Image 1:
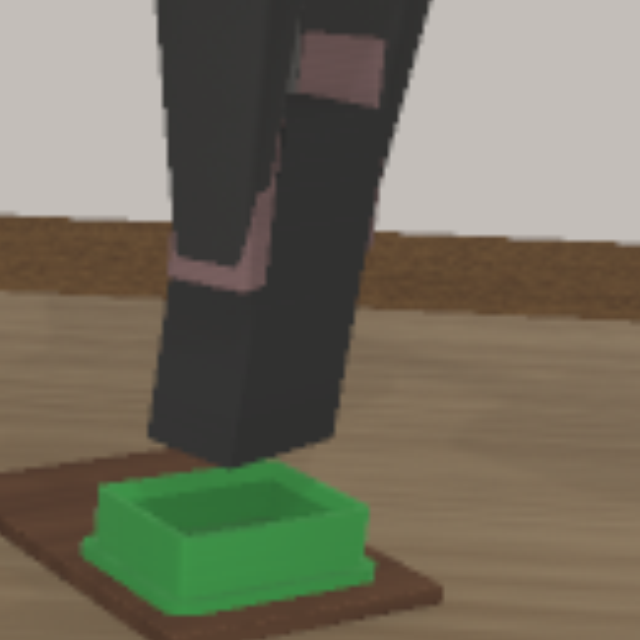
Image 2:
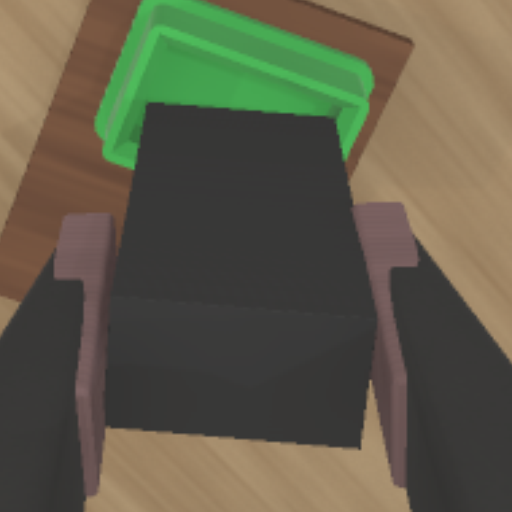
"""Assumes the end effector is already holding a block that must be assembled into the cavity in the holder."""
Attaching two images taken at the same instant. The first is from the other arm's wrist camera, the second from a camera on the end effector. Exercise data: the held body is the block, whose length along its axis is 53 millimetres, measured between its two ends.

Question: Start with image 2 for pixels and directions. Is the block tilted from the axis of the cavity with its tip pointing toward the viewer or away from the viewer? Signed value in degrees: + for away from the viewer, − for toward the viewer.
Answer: 2.6

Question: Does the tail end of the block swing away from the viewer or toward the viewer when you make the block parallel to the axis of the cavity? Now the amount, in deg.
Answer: away, 2.6 degrees

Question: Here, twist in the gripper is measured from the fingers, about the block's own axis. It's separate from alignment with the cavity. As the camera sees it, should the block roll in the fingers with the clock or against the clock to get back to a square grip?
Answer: against the clock

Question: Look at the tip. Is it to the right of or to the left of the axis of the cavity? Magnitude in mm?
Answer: 0.0 mm

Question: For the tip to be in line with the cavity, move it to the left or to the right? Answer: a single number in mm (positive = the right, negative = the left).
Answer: 0.0

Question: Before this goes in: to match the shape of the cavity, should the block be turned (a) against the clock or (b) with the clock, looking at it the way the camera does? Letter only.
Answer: b

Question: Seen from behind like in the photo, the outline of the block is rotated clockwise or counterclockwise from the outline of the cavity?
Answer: counterclockwise

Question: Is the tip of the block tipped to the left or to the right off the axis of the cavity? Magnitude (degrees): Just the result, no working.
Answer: right, 1.3 degrees

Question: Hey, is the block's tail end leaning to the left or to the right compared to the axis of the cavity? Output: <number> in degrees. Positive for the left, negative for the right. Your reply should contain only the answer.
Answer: 1.3

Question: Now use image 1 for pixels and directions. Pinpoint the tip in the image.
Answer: (240, 438)

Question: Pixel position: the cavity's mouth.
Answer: (233, 497)

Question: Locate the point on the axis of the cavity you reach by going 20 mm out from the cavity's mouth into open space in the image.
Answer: (245, 378)

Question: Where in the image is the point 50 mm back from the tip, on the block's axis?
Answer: (291, 126)

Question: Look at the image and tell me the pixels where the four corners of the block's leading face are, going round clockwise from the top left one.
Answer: (146, 438), (250, 409), (332, 438), (229, 470)

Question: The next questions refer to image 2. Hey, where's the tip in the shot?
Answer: (236, 158)

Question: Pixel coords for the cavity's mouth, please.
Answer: (234, 129)

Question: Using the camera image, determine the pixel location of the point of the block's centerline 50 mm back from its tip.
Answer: (237, 356)

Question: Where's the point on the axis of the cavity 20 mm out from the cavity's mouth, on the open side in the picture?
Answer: (238, 192)

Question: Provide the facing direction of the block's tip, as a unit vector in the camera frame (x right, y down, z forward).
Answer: [0.04, -0.27, 0.96]

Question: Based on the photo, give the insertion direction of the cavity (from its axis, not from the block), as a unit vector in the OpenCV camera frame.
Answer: [0.01, -0.32, 0.95]

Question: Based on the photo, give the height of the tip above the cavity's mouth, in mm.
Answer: 10.1 mm

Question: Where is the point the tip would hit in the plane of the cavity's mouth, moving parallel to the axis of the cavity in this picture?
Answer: (234, 128)

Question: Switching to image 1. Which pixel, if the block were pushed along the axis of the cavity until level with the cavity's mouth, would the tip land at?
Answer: (234, 497)

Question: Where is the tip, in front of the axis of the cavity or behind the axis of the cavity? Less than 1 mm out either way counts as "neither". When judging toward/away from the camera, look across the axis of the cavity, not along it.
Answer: neither
